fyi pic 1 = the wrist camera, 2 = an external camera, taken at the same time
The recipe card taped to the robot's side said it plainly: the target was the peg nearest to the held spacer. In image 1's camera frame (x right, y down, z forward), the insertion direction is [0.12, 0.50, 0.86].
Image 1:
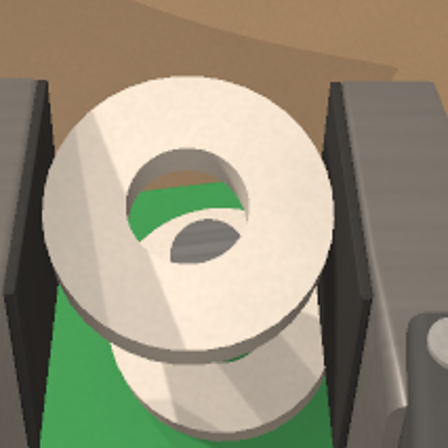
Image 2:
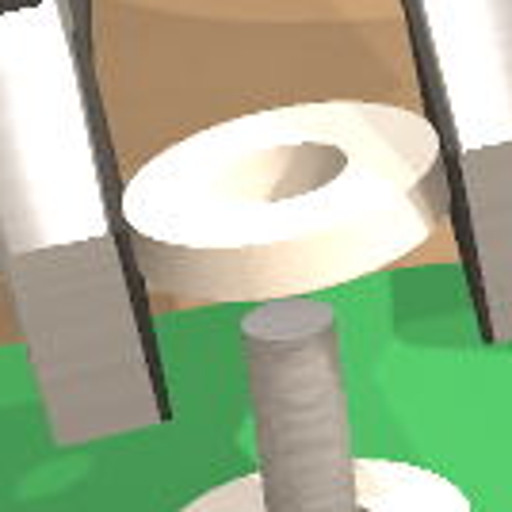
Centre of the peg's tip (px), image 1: (208, 255)
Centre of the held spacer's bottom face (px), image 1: (187, 225)
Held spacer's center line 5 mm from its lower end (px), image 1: (187, 206)
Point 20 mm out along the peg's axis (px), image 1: (192, 179)
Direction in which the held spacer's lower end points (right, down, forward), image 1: [0.03, 0.50, 0.87]
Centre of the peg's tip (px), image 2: (288, 319)
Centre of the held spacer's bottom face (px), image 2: (293, 228)
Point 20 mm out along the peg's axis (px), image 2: (262, 110)
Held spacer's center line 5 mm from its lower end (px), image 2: (282, 177)
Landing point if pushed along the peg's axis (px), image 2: (304, 317)
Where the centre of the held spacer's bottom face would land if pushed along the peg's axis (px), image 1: (194, 254)
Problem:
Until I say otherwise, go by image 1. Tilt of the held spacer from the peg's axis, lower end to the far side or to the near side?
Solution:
Far side
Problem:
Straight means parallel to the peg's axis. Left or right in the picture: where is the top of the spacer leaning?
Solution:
Right
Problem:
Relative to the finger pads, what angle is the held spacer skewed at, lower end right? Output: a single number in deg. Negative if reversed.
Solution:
0
